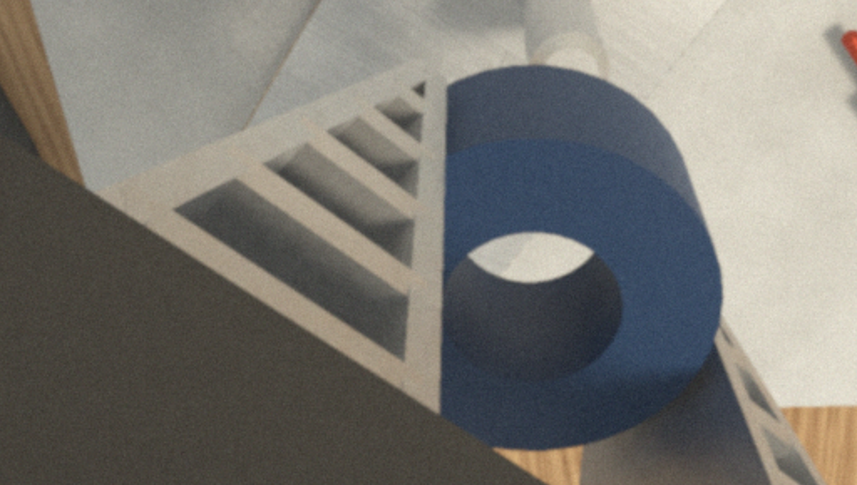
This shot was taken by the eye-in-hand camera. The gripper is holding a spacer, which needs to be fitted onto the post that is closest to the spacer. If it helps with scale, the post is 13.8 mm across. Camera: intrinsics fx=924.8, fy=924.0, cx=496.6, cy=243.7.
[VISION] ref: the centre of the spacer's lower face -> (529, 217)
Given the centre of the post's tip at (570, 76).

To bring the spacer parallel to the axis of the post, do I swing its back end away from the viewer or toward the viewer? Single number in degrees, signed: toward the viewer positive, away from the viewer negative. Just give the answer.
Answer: -2

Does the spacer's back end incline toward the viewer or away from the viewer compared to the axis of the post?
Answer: Toward

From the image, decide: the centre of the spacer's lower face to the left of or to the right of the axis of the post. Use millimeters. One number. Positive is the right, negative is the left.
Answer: -9
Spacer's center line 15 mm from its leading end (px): (531, 282)
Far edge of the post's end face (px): (573, 102)
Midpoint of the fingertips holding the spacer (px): (526, 228)
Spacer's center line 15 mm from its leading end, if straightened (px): (535, 285)
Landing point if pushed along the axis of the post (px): (518, 81)
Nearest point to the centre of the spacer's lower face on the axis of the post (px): (597, 210)
